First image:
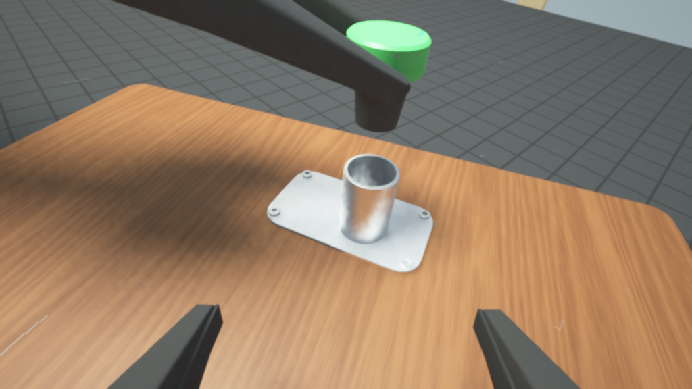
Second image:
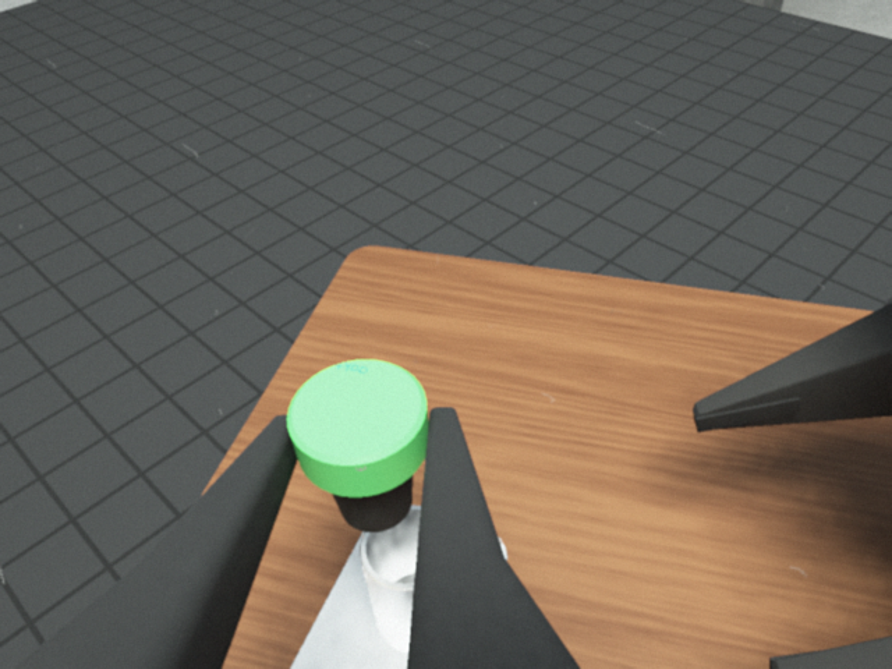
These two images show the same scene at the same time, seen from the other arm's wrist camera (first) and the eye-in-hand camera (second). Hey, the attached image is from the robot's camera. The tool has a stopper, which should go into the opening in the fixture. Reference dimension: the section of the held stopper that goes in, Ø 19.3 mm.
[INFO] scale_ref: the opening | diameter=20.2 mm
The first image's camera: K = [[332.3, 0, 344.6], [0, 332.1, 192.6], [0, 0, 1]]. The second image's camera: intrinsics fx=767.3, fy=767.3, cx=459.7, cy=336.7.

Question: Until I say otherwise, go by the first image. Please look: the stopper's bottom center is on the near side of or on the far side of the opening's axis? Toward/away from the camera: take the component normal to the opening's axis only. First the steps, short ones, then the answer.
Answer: The first image: bottom at x=376, y=121, opening at x=372, y=170
The second image: bottom at x=376, y=501, opening at x=407, y=544
Let g be the gap along the axis, d the offset away from the first image's camera, and s the offset to the right in the first image
s ≈ -1.4 mm
In the first image it looks 18.7 mm out along the axis: 0.79 g + 0.61 d = 18.7
In the second image it looks -5.2 mm across the axis (right is positive): -0.96 d + 0.29 s = -5.2
Solving: g = 19.8 mm, d = 5.0 mm
Final answer: far side
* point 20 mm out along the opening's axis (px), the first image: x=378, y=127
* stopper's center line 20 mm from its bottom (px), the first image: x=383, y=69
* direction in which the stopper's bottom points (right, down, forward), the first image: [-0.07, 0.74, 0.67]
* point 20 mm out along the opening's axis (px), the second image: x=399, y=496
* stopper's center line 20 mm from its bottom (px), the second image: x=364, y=444
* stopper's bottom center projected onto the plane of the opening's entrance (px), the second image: x=386, y=548
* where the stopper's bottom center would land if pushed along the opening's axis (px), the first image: x=369, y=162
